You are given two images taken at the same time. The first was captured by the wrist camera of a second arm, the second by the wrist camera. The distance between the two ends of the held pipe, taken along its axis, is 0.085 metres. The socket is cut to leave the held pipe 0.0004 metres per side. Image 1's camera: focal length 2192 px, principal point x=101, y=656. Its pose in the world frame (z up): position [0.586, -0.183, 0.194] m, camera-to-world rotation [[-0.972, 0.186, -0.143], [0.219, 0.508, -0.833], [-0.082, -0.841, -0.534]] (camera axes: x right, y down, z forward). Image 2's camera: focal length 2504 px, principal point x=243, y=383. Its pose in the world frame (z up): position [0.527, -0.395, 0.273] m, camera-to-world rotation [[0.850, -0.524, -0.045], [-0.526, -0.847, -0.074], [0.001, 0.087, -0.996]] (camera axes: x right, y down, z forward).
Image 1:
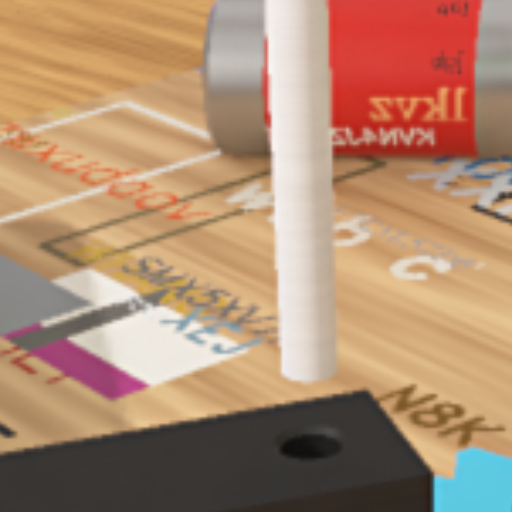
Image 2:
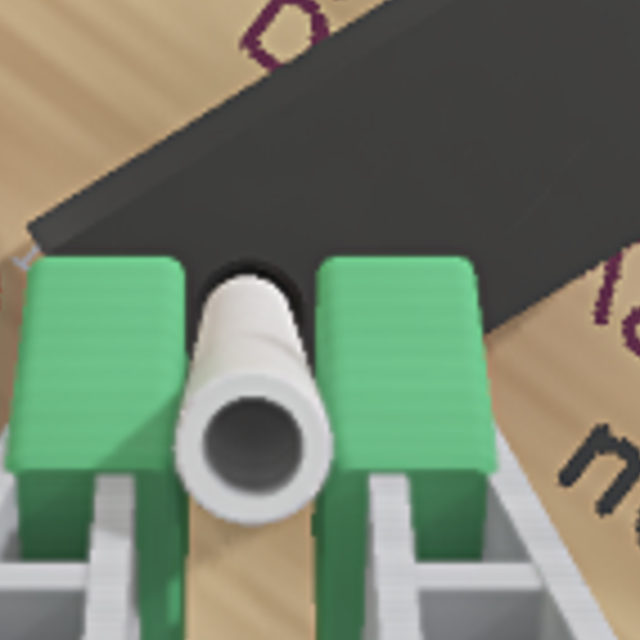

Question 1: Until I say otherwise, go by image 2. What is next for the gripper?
It's lined up and straight, so push it straight in.
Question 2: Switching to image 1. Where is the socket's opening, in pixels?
x=310, y=442
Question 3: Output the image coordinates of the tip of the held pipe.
x=309, y=369
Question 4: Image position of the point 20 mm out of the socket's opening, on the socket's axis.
x=305, y=284
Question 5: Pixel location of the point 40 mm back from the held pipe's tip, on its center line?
x=297, y=25
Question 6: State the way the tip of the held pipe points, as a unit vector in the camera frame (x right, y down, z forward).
[0.08, 0.84, 0.53]
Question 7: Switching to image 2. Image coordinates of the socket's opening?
x=249, y=314
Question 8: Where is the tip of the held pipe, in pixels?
x=246, y=320
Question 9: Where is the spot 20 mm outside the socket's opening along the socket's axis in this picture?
x=250, y=331
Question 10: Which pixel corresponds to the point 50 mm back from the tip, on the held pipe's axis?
x=249, y=376
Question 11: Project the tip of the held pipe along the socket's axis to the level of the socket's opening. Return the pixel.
x=246, y=312
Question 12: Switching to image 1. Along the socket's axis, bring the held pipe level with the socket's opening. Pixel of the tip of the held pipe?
x=312, y=443
